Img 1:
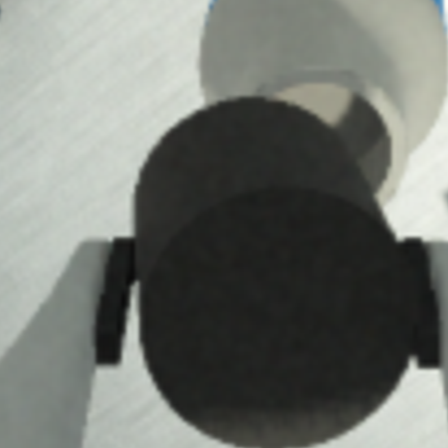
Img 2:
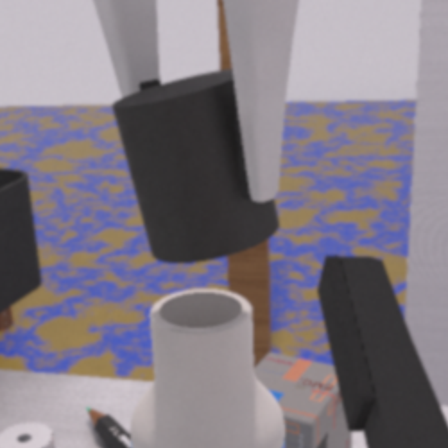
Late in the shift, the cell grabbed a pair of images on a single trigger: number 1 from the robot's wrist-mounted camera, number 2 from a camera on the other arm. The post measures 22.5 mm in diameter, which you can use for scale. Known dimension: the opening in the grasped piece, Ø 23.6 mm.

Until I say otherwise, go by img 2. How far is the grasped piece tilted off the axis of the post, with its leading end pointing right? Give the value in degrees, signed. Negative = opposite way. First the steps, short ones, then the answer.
Leading end at [215, 238]
30 mm back along its center line: [180, 95]
If it were straight, that would be at [208, 92]
The difference has a component of 28.3 px left
At about 5.2 px/mm, that's 28.3 / 5.2 = 5.4 mm
Its back end leans asin(5.4 / 30) = 10° that way, so its leading end points right
Final answer: +10

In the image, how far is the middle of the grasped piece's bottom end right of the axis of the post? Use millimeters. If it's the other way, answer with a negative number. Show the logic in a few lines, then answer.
Leading end at [215, 238], post at [200, 309]
Gap along the axis ≈ 18.8 mm
Pushed straight on, it lands at [218, 320]
Its miss has a component of 17.6 px right
Scale that way ≈ 4.62 px/mm
Offset = 17.6 / 4.62 = 3.8 mm
Final answer: +3.8

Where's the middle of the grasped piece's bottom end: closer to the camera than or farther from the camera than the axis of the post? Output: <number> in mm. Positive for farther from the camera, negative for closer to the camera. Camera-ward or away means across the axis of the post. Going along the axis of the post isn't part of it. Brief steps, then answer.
Img 2: leading end at [215, 238], post at [200, 309]
Img 1: leading end at [249, 210], post at [318, 152]
Let g be the gap along the axis, d the offset away from img 2's camera, and s the offset to the right in img 2
s ≈ 3.8 mm
In img 2 it looks 14.2 mm out along the axis: 0.9 g + 0.43 d = 14.2
In img 1 it looks -7.4 mm across the axis (right is positive): 0.83 d - 0.56 s = -7.4
Solving: g = 18.8 mm, d = -6.4 mm
Final answer: -6.4

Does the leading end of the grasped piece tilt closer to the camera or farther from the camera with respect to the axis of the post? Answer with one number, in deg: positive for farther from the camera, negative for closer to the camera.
-4
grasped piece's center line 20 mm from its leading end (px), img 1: [267, 276]
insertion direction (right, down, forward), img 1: [0.07, -0.36, 0.93]
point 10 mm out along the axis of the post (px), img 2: [198, 267]
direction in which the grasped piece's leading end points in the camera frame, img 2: [0.25, 0.92, 0.31]
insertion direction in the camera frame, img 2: [0.08, 0.92, 0.39]
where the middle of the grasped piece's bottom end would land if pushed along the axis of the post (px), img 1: [259, 145]

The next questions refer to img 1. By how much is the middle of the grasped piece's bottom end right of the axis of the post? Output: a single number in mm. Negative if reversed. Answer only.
-7.4

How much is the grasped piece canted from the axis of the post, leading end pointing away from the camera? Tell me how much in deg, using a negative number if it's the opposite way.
+7

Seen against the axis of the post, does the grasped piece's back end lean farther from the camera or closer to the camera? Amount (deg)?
7° closer
